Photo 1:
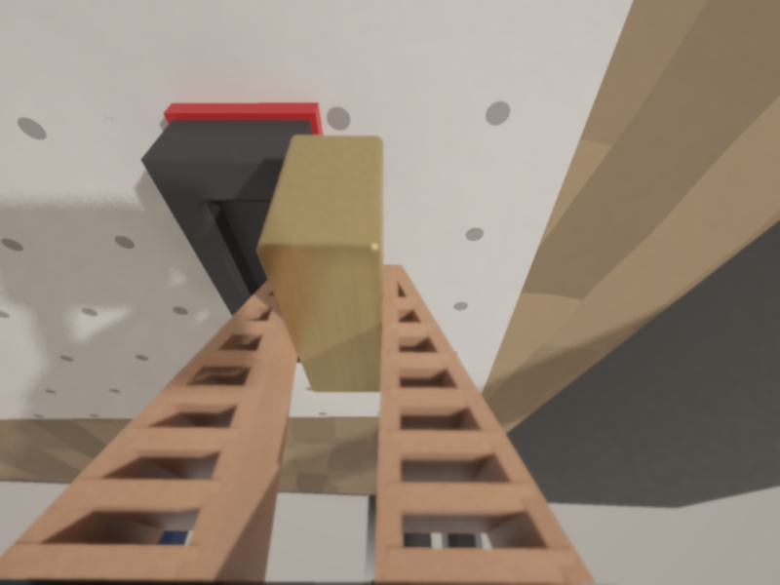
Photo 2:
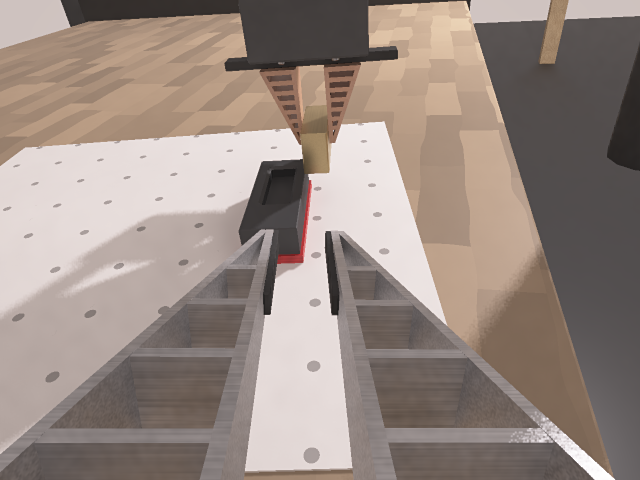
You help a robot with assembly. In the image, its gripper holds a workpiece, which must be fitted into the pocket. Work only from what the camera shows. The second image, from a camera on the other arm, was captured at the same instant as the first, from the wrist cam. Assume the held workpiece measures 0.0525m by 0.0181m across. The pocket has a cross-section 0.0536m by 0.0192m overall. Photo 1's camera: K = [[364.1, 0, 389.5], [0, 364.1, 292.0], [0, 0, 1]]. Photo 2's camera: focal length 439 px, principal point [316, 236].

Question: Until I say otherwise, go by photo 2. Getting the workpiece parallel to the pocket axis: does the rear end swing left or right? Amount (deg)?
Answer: 0°
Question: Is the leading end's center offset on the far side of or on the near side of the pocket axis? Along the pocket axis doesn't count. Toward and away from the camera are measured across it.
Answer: Far side
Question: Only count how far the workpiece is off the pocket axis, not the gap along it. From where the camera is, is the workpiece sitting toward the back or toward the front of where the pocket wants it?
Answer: back
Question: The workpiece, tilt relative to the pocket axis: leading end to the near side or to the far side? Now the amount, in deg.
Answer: 1° to the far side
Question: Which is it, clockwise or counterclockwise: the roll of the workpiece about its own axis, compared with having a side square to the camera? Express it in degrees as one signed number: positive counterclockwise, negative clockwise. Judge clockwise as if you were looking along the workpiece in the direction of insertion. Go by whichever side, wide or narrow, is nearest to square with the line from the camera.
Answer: -5
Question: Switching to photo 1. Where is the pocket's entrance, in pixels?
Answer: [267, 275]
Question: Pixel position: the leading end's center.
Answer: [347, 235]
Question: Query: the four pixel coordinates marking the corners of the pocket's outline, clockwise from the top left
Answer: [202, 205], [276, 205], [311, 323], [260, 323]
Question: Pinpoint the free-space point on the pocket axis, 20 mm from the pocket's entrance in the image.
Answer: [251, 328]
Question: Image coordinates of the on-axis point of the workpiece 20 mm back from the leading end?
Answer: [341, 299]
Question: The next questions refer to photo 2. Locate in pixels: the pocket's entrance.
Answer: [279, 183]
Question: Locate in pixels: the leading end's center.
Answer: [318, 157]
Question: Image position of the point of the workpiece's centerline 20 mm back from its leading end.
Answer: [316, 131]
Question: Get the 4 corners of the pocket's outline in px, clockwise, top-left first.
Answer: [271, 167], [295, 166], [288, 202], [260, 203]
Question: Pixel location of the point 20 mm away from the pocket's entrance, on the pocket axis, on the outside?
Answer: [275, 158]
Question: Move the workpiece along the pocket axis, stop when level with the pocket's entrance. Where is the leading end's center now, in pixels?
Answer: [319, 166]
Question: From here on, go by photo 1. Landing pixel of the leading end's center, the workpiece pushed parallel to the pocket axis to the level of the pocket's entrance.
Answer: [350, 214]
